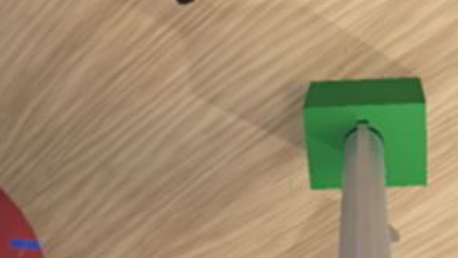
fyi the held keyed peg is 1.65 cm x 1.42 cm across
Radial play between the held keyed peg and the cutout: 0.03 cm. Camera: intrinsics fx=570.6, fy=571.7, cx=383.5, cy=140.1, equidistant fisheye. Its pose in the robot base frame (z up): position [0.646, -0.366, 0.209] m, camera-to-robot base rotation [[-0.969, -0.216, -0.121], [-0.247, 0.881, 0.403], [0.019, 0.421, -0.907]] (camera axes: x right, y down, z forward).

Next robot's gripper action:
It's lined up and straight, so guide it straight in.

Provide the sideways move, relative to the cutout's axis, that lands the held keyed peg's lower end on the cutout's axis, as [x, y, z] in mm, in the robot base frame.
[0.0, 0.0, 0.0]

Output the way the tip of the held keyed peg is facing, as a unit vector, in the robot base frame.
[0.02, -0.01, -1.00]
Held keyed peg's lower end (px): (363, 146)
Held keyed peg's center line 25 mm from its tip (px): (363, 180)
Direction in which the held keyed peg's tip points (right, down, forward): [-0.04, -0.43, 0.90]
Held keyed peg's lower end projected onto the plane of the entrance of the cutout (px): (363, 143)
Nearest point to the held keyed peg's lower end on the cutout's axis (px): (363, 146)
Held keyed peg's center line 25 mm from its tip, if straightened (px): (362, 179)
